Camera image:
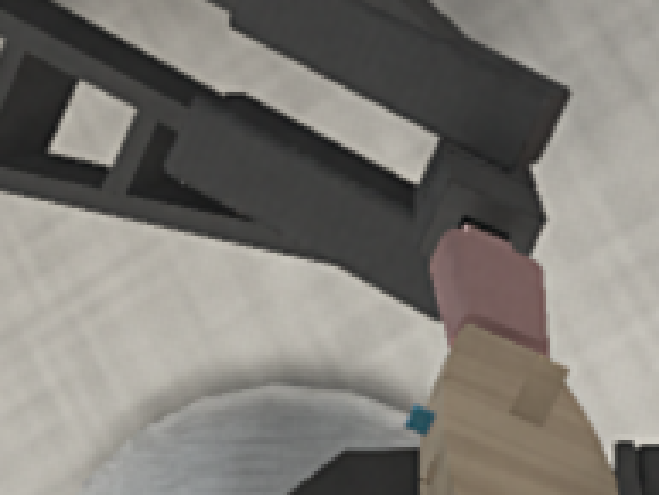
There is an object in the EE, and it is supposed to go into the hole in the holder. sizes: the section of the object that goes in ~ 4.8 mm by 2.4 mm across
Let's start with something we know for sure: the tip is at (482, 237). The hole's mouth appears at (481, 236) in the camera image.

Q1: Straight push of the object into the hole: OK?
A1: Yes. It's lined up and straight, so guide it straight in.
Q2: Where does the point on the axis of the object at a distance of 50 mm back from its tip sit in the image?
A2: (518, 472)
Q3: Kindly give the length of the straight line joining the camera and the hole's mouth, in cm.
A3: 13.8 cm
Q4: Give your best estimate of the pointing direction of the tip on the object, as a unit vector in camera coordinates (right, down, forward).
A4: [-0.06, -0.17, 0.98]
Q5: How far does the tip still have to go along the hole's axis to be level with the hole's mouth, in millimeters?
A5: 0.2 mm
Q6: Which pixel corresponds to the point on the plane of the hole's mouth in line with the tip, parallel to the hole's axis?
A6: (482, 236)
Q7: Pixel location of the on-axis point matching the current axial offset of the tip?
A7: (481, 237)
